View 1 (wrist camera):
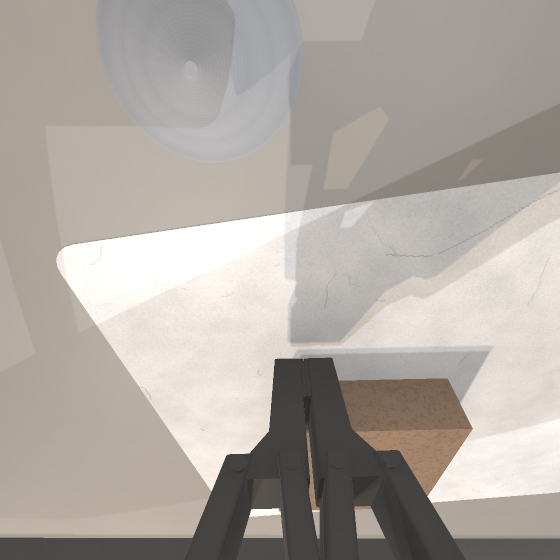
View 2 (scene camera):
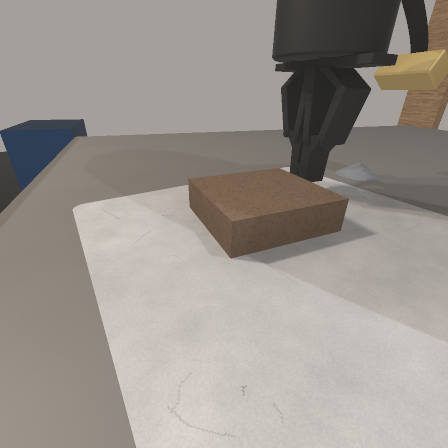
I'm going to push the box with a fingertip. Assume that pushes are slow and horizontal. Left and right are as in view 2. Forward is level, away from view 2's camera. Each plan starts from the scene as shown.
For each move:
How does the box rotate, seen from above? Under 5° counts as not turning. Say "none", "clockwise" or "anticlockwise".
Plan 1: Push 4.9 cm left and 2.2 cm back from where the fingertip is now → anticlockwise
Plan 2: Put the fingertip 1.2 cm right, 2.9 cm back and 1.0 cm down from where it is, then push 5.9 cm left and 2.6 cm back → none
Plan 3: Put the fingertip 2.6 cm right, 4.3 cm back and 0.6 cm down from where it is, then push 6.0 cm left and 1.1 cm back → none
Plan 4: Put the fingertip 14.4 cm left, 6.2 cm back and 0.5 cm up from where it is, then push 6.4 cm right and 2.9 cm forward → clockwise
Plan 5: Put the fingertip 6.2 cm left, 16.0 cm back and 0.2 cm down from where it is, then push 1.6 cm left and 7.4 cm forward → clockwise
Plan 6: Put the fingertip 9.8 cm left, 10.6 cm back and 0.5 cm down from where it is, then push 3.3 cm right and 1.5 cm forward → anticlockwise
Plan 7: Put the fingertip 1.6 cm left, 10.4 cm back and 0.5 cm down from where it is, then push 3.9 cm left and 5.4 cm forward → none
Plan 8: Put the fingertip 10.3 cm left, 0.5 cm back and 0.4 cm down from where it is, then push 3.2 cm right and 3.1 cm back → none
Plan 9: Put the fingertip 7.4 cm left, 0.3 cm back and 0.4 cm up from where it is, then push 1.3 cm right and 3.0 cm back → none
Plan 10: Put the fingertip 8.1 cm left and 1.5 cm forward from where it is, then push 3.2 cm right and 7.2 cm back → none
